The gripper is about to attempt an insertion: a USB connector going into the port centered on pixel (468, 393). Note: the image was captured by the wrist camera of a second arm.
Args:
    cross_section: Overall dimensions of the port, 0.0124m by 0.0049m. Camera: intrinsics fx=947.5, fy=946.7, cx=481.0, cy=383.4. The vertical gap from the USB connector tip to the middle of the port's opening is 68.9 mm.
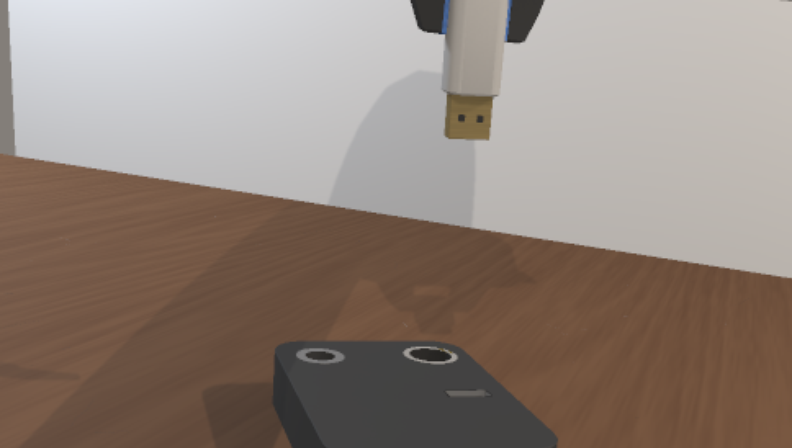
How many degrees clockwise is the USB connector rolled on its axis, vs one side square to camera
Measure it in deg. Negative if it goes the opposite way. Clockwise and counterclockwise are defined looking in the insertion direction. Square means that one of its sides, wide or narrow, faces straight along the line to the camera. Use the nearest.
-18
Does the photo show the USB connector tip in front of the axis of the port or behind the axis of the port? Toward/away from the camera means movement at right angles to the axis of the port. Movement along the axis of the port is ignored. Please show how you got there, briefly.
Tip at (466, 138), port at (468, 393)
Gap along the axis ≈ 68.9 mm
Pushed straight in, it lands at (443, 372)
Its miss has a component of 18.8 px away from the viewer
Scale that way ≈ 1.1 px/mm
Offset = 18.8 / 1.1 = 17.1 mm
Answer: behind
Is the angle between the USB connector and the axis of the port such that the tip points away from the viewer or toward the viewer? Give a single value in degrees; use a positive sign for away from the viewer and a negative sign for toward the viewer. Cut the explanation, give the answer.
+4
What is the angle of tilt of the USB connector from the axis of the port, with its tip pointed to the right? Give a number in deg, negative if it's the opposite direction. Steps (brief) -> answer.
Tip at (466, 138)
30 mm back along its center line: (475, 23)
If it were straight, that would be at (478, 23)
The difference has a component of 2.2 px to the left
At about 3.75 px/mm, that's 2.2 / 3.75 = 0.6 mm
Its tail end leans asin(0.6 / 30) = 1° that way, so its tip points to the right
Answer: +1
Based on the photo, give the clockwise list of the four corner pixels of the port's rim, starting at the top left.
(444, 391), (485, 390), (491, 396), (450, 397)
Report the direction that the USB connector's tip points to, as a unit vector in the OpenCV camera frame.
[-0.09, 0.92, 0.39]
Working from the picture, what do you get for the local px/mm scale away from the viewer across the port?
1.2
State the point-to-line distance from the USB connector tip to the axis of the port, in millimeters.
18.9 mm
